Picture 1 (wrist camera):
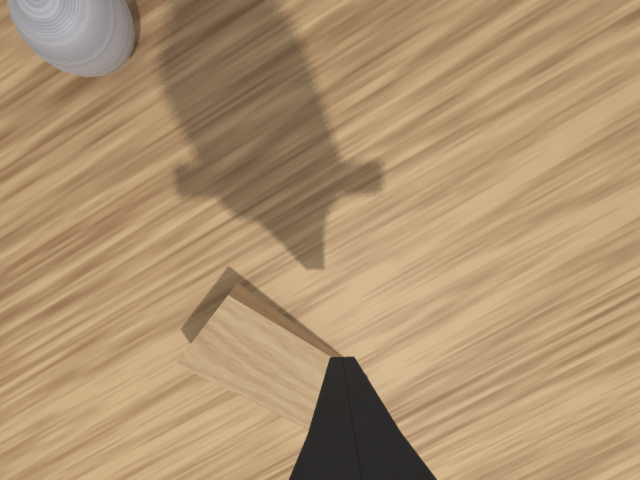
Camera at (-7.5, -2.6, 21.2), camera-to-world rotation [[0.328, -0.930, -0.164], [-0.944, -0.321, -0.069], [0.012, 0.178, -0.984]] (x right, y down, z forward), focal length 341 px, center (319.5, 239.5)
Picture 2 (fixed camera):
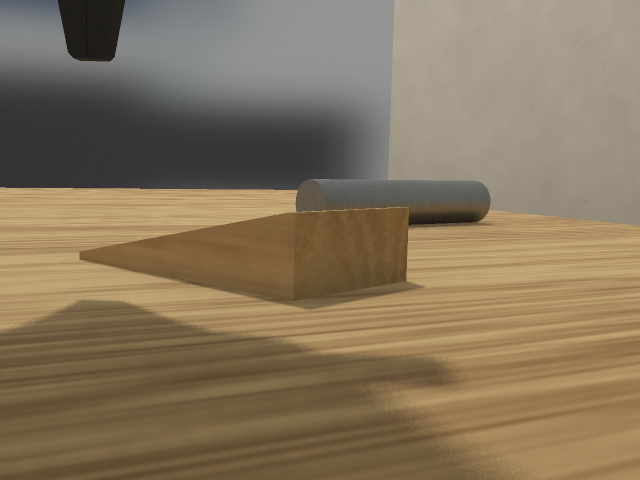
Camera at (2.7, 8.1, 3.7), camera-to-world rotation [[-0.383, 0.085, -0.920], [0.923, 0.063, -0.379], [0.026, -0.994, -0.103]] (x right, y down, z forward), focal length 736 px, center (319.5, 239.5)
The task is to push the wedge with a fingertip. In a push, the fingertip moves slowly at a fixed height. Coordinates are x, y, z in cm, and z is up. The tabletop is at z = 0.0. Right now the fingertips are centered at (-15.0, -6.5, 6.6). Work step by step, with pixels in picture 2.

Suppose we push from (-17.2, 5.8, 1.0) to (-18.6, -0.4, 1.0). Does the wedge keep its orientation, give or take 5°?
Center of mass: (261, 249)
Path: (525, 273) to (326, 251)
The line of the push goes through the center of mass.
That leaves almost no lever to turn it.
Answer: Yes
